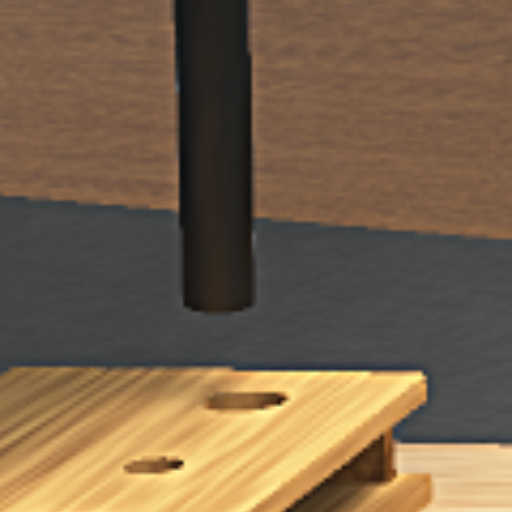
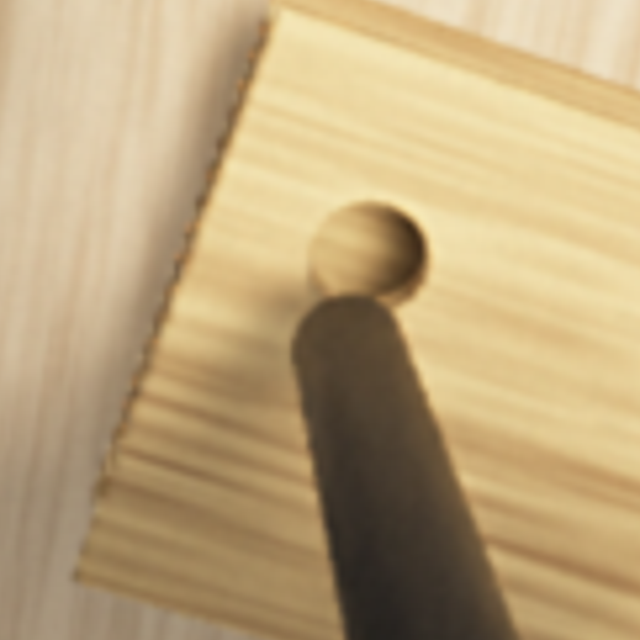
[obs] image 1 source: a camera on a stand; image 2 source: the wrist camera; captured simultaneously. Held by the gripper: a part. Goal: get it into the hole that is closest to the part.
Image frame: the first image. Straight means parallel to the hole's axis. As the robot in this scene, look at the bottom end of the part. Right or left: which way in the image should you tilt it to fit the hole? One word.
right
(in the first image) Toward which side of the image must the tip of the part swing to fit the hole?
Right
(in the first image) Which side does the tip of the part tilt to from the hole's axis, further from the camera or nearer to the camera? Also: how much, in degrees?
further, 4.9°
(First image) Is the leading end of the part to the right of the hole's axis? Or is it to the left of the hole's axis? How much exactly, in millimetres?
left, 2.0 mm
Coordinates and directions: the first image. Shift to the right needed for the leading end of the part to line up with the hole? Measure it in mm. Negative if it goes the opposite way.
2.0
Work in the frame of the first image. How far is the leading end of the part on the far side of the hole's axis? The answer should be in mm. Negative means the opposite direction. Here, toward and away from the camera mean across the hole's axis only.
2.0
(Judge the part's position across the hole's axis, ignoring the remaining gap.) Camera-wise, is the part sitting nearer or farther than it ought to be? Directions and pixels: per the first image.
farther
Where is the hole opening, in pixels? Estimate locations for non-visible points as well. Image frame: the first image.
(246, 400)
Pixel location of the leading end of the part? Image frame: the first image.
(219, 301)
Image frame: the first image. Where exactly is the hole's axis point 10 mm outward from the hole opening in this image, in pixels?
(238, 311)
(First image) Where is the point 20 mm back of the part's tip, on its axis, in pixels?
(214, 122)
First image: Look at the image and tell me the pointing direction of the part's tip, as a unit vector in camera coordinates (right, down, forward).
[0.03, 0.88, 0.47]
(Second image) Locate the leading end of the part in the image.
(348, 348)
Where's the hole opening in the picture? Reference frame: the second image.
(369, 259)
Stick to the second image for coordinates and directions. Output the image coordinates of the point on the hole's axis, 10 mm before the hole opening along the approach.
(375, 316)
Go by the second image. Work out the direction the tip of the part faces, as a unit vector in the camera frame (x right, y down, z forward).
[-0.10, -0.17, 0.98]
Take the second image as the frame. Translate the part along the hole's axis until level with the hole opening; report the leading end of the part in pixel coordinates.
(344, 285)
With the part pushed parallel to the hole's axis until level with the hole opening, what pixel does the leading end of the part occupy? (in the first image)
(227, 397)
